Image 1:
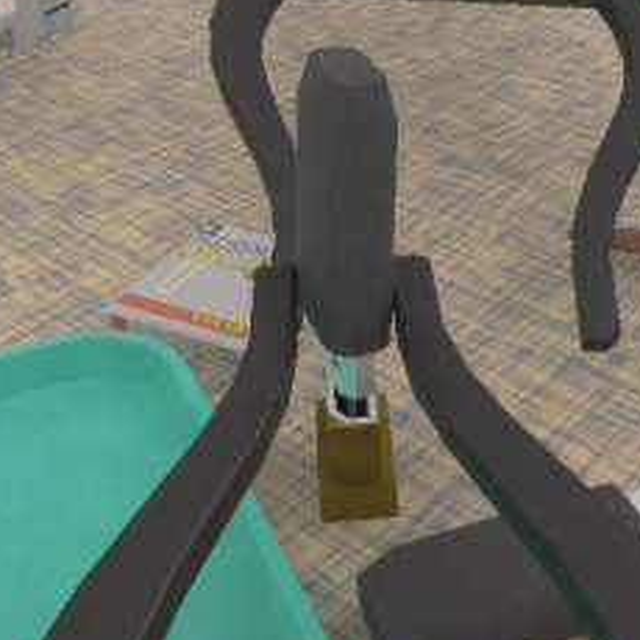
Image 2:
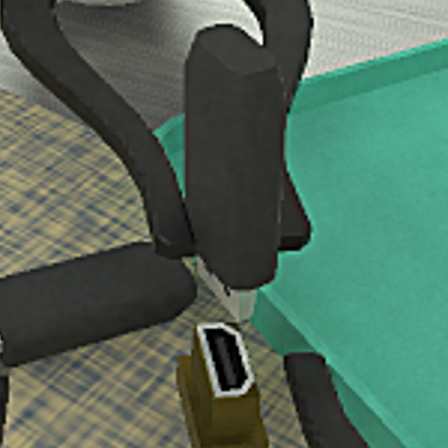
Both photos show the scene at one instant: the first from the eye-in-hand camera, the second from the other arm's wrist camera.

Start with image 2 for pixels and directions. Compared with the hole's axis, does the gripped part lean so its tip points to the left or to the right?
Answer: Right
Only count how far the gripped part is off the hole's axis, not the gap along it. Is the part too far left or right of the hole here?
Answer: left
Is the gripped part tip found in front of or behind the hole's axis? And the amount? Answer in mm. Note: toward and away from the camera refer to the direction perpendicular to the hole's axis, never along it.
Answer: Behind, 7 mm
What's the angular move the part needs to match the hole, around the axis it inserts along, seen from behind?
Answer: 18.5 degrees clockwise
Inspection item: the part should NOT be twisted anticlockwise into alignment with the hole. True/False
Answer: True
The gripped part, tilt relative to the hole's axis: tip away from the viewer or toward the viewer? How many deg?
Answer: Away, 1.6°
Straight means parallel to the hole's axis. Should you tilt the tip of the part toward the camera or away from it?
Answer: toward
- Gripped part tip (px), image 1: (342, 372)
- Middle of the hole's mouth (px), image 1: (350, 388)
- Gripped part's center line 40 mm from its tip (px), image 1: (345, 129)
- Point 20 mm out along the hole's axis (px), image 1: (342, 280)
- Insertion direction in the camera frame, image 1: [0.06, 0.93, 0.37]
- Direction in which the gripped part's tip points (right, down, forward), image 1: [-0.01, 0.93, 0.36]
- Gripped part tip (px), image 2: (228, 293)
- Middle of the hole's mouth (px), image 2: (226, 358)
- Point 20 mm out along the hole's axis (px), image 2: (237, 272)
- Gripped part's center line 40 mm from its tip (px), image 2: (233, 102)
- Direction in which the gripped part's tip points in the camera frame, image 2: [0.03, 0.79, 0.62]
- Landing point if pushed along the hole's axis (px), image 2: (224, 328)
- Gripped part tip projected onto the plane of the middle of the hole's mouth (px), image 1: (345, 418)
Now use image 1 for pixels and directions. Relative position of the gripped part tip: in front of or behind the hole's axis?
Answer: In front
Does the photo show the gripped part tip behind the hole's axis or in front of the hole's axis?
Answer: In front
